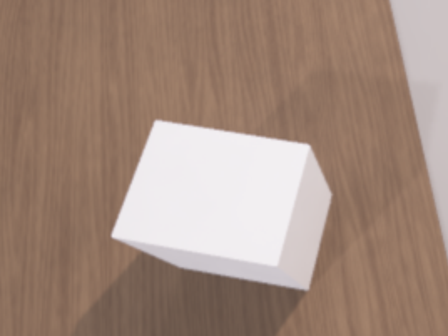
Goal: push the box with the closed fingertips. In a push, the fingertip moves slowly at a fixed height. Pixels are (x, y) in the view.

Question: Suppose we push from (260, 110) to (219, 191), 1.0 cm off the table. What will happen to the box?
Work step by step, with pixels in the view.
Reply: In the view, it goes mostly down.
The center of mass is at (238, 212). Projected to the push's height, it's at (251, 224).
The push's line passes left of the center of mass.
Pushing down, left of the center of mass, turns it counterclockwise.
Answer: It slides, and turns counterclockwise by about 15° (seen from above).
